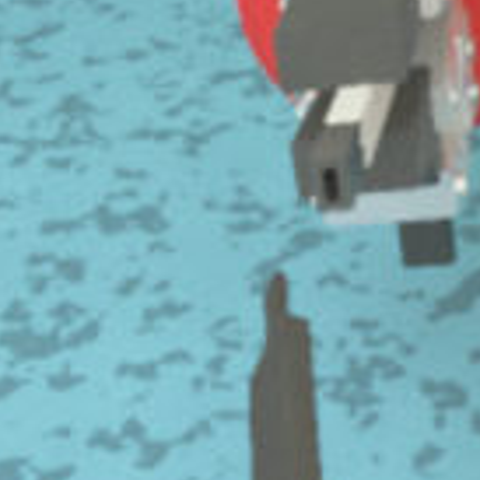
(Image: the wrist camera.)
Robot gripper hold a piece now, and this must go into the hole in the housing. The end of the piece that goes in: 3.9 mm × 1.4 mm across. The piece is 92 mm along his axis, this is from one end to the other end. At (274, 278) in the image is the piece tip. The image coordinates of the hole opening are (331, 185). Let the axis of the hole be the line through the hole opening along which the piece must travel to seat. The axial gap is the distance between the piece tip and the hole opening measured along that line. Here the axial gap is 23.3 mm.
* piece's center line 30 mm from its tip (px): (284, 471)
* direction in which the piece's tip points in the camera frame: [-0.01, -0.63, 0.78]
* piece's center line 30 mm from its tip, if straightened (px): (215, 418)
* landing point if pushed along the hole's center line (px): (308, 197)
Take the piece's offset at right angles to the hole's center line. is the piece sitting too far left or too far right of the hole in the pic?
too far left
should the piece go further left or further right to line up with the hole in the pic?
further right
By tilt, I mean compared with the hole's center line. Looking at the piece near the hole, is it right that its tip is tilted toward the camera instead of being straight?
Yes
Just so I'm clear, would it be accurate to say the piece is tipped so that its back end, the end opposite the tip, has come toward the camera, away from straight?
No
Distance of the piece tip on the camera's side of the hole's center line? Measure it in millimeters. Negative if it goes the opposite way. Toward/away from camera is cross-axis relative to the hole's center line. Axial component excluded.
-2.6
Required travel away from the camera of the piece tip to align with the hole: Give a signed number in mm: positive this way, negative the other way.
-2.6
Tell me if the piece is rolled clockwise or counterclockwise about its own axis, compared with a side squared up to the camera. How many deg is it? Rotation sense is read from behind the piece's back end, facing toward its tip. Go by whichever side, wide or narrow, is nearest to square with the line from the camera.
Hard to tell from this view: probably between 37° clockwise and 8° clockwise. A closer look or another angle would help.
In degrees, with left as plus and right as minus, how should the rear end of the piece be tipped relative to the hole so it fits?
+15°
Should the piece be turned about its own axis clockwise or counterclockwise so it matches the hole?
counterclockwise
